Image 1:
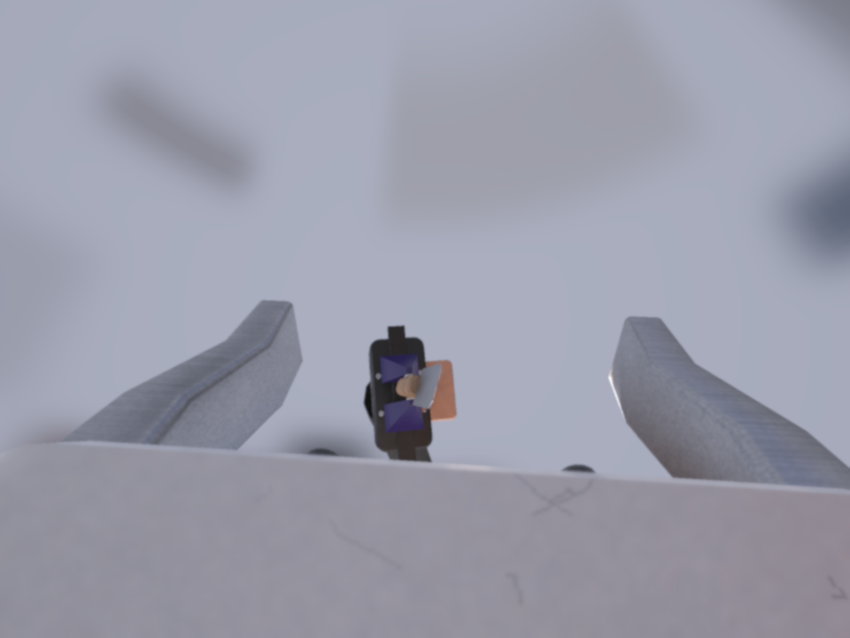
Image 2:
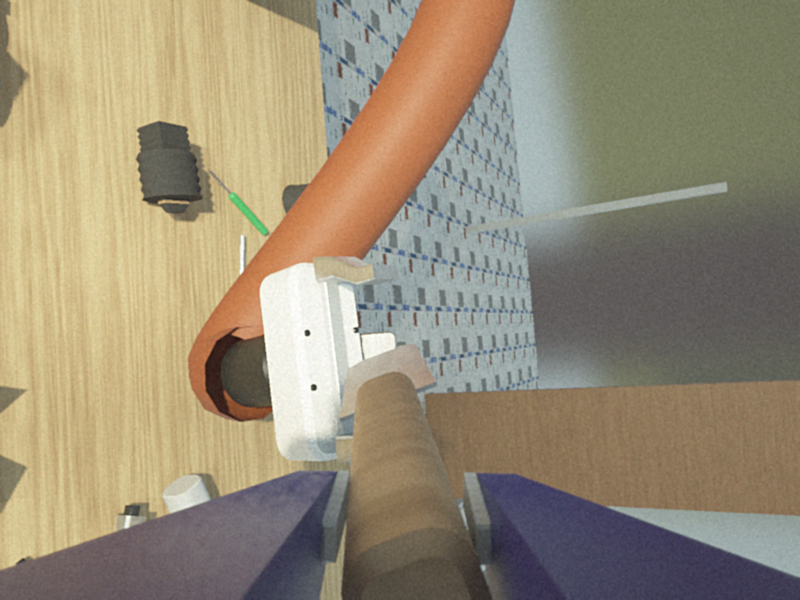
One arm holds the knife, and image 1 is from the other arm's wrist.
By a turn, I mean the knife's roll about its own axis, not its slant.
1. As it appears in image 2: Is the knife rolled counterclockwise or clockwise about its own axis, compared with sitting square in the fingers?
Counterclockwise
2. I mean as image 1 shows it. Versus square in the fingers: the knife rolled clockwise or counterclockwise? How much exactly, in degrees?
21° clockwise
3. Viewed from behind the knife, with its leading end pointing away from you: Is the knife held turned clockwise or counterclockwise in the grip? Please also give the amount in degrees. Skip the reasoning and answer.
21° counterclockwise
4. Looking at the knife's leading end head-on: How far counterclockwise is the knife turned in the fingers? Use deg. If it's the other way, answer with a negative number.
-21
